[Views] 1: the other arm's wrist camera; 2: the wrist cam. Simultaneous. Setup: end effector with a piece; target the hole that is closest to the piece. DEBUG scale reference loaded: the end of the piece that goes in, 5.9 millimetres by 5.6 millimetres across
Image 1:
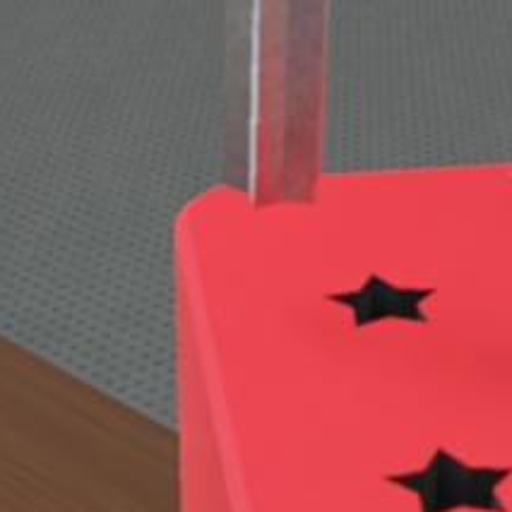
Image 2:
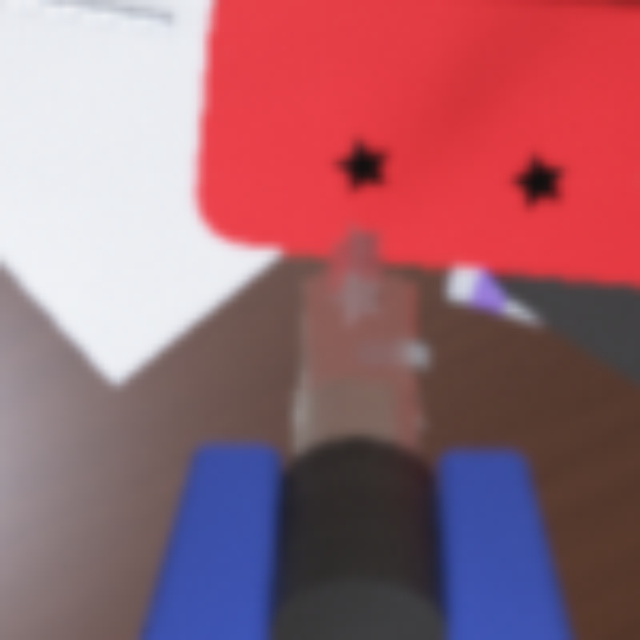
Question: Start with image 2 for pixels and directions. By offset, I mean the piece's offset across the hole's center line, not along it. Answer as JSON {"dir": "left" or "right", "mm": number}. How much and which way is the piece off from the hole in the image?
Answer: {"dir": "left", "mm": 0.7}
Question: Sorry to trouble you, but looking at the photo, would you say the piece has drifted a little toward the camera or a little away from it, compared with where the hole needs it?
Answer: away
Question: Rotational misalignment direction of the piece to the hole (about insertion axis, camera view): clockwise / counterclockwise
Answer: counterclockwise
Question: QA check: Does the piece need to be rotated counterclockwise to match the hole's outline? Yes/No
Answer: No
